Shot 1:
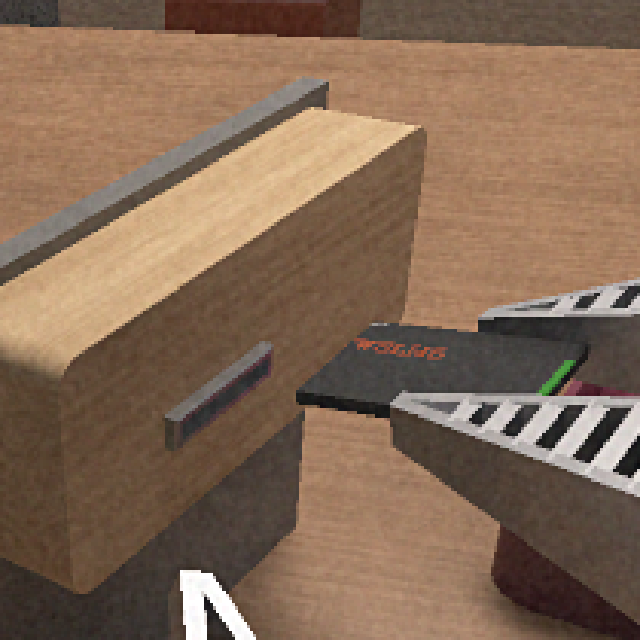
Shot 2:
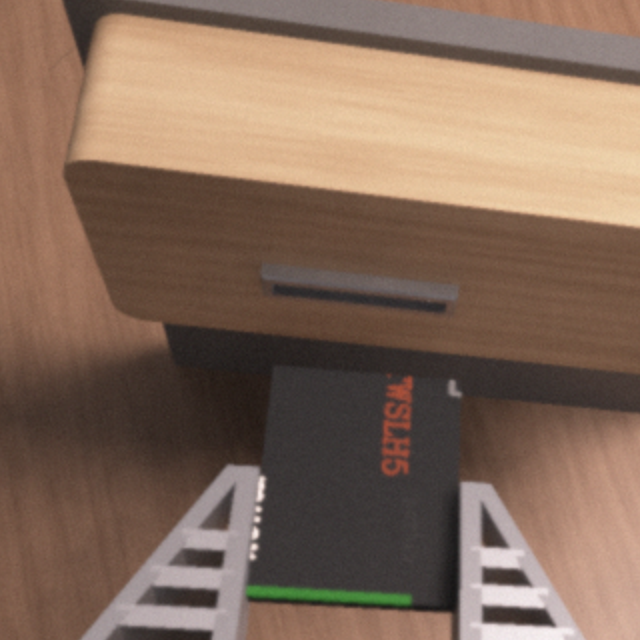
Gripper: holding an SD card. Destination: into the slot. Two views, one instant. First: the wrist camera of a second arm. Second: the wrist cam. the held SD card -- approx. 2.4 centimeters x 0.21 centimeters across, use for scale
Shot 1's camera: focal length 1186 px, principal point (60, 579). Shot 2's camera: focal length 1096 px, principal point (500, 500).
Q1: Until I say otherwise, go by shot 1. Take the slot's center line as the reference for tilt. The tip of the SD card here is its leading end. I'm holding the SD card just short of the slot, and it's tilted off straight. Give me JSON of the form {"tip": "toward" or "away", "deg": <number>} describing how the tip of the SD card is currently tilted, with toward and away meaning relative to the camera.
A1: {"tip": "away", "deg": 4}
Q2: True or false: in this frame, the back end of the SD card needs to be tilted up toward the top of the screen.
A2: False
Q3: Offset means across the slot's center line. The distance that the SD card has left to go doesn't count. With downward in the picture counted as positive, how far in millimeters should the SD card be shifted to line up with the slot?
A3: +10.2 mm
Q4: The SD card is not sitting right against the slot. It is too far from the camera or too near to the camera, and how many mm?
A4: Too near to the camera, by 4.1 mm.
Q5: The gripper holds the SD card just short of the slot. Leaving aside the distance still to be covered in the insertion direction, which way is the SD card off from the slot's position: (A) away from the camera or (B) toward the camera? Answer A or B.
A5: B
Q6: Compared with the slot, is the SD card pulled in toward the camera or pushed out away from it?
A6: Pulled in
